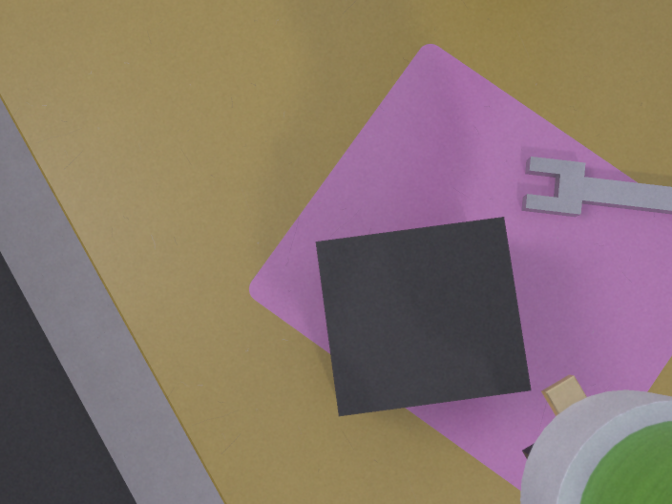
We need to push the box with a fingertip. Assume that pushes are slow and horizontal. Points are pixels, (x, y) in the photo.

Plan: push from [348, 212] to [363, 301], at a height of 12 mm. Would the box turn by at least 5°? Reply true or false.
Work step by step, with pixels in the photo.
In the photo, it goes mostly down.
The center of mass is at [413, 317]. Projected to the push's height, it's at [408, 318].
The push's line passes left of the center of mass.
Pushing down, left of the center of mass, turns it counterclockwise.
Answer: true
